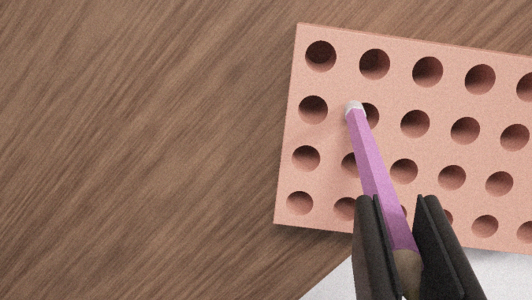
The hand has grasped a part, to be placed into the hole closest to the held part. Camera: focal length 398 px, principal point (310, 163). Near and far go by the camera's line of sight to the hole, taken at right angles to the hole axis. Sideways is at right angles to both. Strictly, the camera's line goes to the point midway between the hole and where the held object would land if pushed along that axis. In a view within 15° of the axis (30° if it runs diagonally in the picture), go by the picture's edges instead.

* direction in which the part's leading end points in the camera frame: [0.01, -0.39, 0.92]
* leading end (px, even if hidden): (353, 109)
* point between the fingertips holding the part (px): (392, 230)
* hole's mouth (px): (364, 117)
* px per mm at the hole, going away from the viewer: 1.8

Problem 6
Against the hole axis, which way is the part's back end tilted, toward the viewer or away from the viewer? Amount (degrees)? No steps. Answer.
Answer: away, 1.6°
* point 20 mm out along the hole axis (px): (369, 127)
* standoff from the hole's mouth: 1.9 mm
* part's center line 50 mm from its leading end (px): (363, 143)

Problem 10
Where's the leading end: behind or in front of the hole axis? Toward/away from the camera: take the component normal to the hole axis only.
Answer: in front

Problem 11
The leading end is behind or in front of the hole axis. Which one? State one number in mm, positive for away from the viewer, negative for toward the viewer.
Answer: -6.9

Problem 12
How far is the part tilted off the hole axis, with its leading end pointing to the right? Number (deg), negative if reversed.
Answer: 1.8
